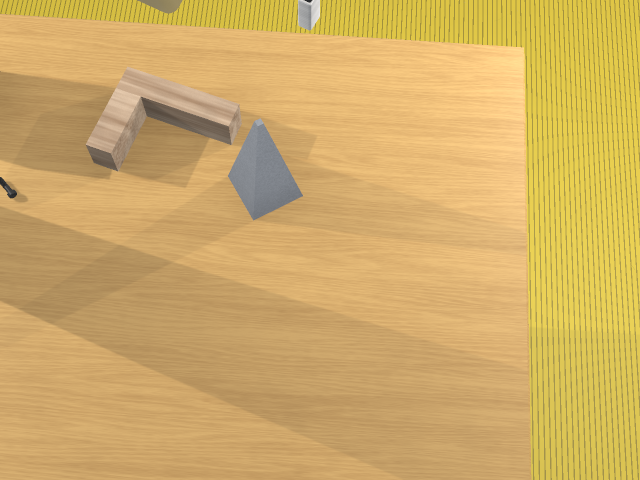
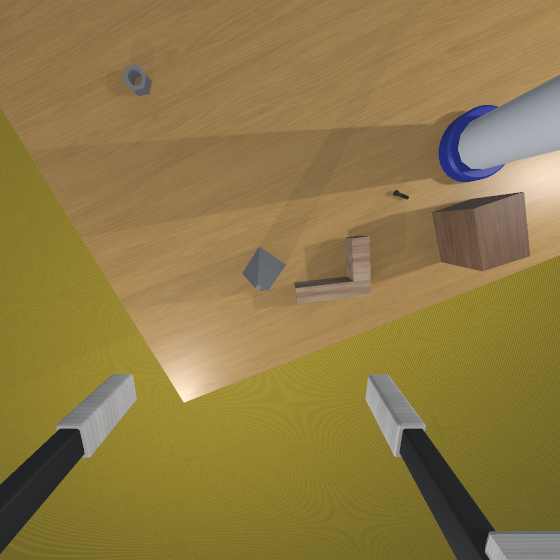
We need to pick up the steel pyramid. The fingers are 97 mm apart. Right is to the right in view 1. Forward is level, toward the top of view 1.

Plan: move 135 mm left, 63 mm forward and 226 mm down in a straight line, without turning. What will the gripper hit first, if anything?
Nothing
